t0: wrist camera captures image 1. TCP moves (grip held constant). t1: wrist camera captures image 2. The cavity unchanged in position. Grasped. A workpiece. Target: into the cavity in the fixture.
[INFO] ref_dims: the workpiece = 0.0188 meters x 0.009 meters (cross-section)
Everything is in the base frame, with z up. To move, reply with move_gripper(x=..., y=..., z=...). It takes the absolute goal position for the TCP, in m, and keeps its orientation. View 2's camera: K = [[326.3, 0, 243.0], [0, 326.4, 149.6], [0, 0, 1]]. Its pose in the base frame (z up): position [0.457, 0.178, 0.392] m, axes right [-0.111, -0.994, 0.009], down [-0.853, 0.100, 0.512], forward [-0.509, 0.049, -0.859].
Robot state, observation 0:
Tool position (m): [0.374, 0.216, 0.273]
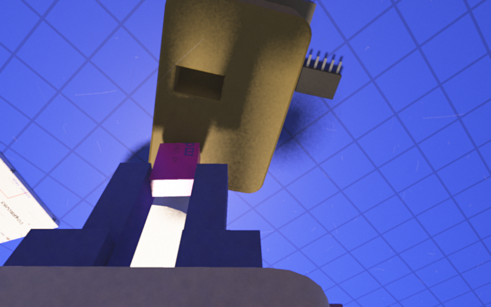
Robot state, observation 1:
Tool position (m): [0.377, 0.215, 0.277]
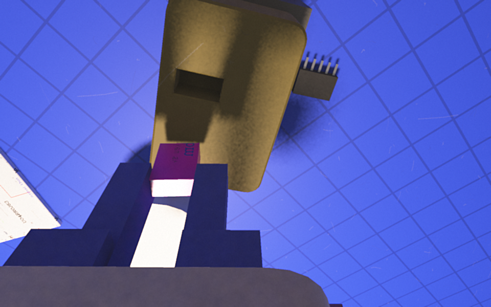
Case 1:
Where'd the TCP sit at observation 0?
[0.374, 0.216, 0.273]

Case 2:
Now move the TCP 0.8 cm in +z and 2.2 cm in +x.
move_gripper(x=0.399, y=0.215, z=0.285)
